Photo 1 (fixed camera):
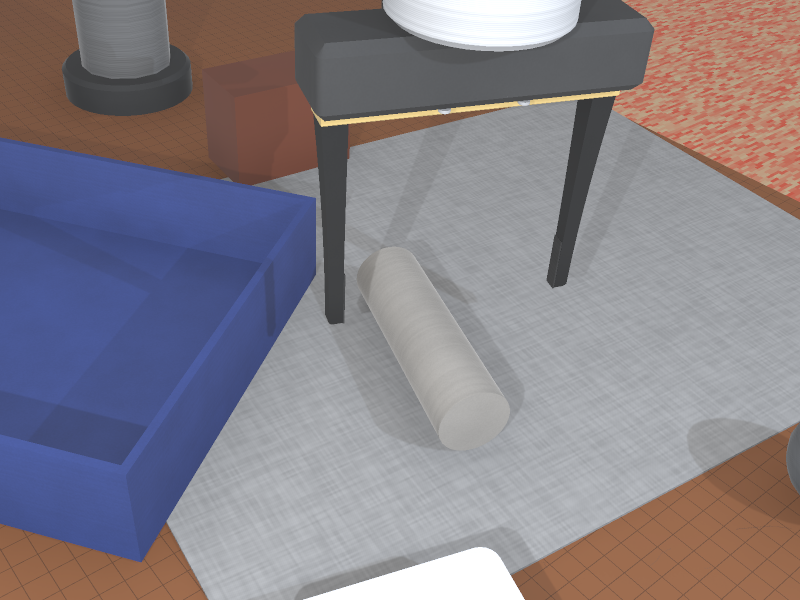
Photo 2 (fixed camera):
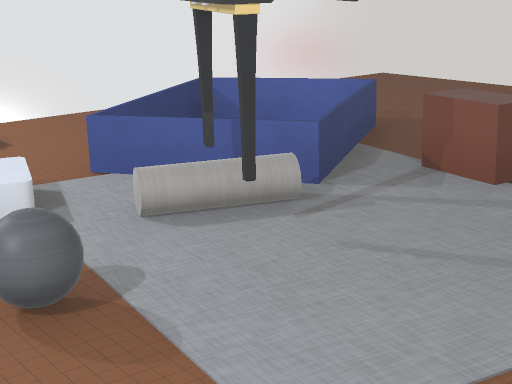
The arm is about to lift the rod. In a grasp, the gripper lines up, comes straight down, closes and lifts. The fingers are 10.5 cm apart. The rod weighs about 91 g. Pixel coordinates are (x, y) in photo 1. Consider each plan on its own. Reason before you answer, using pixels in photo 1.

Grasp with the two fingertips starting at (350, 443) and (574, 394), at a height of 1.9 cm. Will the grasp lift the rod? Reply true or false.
Way in: clear.
The fingers overlap it by 1.5 cm from their tips.
Width at the pads: 3.3 cm
Once gripped, the pads press on it about 10° from head-on.
Weight: about 91 g
Center of mass: (426, 341), 5.6 cm horizontally from the middle of where it's gripped
The pads can hold that.
Answer: true

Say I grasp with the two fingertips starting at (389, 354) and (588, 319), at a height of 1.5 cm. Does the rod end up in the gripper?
Way in: clear.
The fingers overlap it by 1.8 cm from their tips.
Width at the pads: 3.3 cm
Once gripped, the pads press on it head-on.
Weight: about 91 g
Center of mass: (426, 341), 0.3 cm horizontally from the middle of where it's gripped
The pads can hold that.
Answer: Yes.
